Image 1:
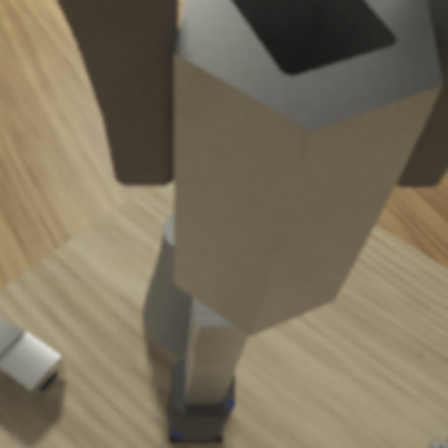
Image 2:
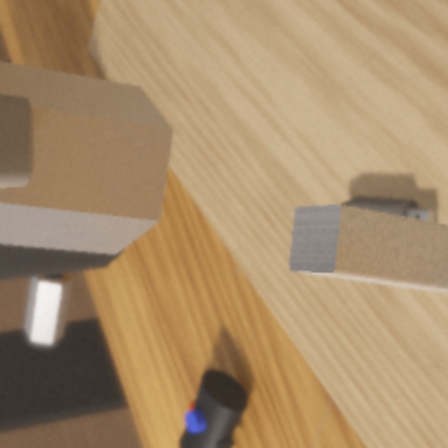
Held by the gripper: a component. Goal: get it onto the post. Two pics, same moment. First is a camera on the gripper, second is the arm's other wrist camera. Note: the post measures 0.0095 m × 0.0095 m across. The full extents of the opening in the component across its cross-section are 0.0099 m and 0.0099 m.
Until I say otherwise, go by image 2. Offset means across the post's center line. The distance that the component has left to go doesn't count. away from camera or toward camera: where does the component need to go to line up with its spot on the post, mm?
toward camera, 2.2 mm
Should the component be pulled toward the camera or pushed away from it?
pulled
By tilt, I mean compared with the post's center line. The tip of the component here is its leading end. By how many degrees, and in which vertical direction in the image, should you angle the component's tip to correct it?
2° down
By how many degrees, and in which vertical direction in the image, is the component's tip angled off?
2° up
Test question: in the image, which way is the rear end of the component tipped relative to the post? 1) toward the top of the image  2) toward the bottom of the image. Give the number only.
2
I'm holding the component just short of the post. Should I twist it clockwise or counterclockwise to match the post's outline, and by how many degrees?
Clockwise, 22 degrees.
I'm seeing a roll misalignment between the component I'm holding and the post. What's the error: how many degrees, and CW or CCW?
22° CCW
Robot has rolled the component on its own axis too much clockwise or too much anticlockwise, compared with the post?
anticlockwise
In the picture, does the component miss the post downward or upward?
It misses upward in the picture.
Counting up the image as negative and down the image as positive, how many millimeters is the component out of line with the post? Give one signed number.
-4.8 mm
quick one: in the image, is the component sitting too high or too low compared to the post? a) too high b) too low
a
